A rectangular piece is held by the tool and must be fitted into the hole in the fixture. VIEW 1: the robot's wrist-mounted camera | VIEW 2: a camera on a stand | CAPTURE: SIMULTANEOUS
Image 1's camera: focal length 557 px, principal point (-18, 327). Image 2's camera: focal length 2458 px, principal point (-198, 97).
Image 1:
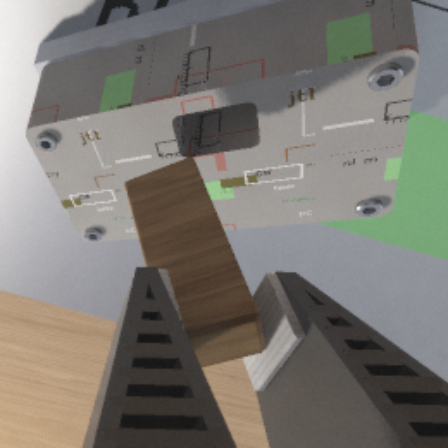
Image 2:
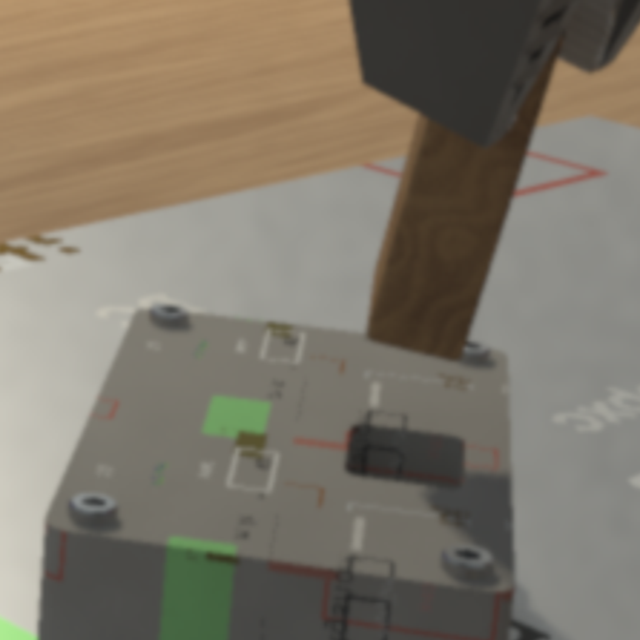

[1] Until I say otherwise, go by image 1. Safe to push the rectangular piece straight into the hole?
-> No. Swing the rectangular piece's tail end 16 degrees left and 13 degrees farther from the camera, pivoting on its tip. Shift the rectangular piece 0.0114 m right and 0.0031 m closer to the camera. Then slide it straight in.

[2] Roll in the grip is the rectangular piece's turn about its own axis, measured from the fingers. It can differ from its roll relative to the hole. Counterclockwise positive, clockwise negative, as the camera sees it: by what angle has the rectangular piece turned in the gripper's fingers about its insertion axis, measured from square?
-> 29°

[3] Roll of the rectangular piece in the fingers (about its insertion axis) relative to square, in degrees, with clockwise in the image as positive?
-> -29°
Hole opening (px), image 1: (215, 131)
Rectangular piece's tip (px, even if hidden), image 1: (162, 186)
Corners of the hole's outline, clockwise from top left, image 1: (170, 117), (256, 100), (260, 146), (181, 158)
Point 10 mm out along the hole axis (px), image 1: (213, 162)
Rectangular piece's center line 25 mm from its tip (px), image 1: (185, 252)
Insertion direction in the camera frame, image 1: [0.23, -0.89, 0.40]
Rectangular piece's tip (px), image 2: (415, 318)
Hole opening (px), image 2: (405, 455)
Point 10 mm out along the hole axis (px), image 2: (413, 383)
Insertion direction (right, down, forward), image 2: [-0.04, 0.97, 0.24]
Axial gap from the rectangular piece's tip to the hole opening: 0.0150 m
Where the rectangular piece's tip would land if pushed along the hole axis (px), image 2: (404, 423)
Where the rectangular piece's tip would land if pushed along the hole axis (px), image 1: (168, 141)
